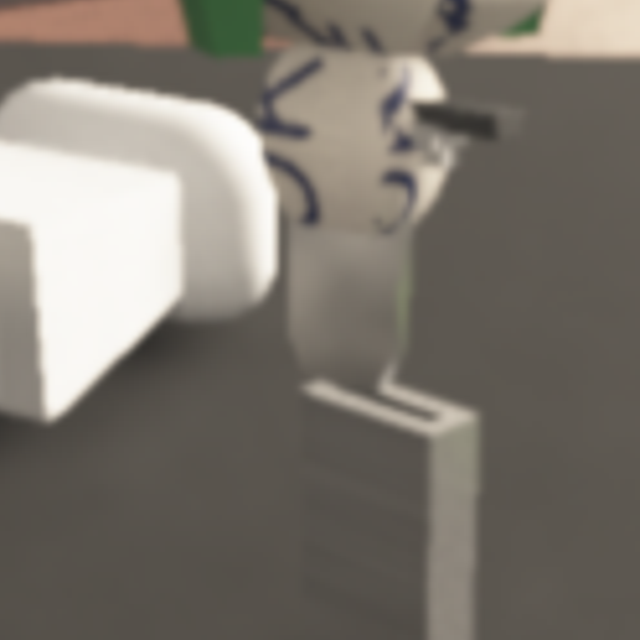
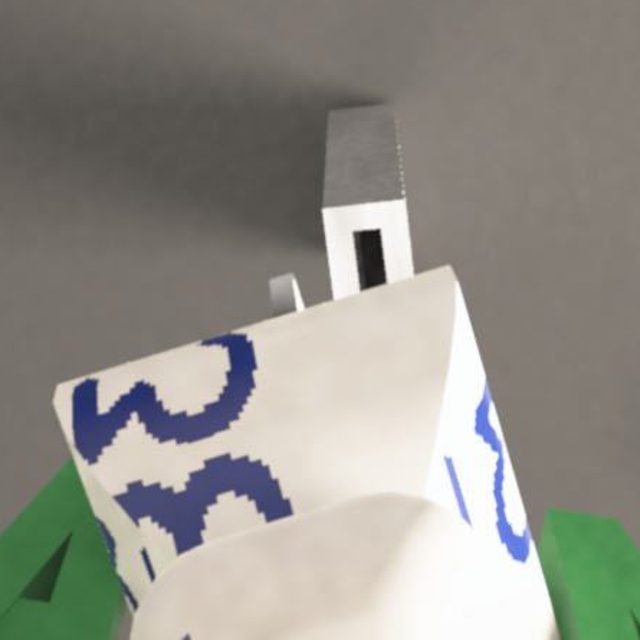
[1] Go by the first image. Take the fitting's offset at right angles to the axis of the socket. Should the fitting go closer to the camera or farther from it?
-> Farther

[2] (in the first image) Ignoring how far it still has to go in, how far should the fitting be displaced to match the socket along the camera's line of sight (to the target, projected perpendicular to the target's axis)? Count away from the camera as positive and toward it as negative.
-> +4 mm

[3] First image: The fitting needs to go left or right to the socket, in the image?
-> Right

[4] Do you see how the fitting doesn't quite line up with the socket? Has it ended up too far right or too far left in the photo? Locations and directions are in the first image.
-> It's ended up too far left.

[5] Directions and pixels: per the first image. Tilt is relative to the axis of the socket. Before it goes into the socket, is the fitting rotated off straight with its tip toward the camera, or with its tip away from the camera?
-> It's rotated with its tip toward the camera.

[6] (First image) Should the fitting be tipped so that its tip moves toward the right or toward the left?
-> Its tip should move toward the right.
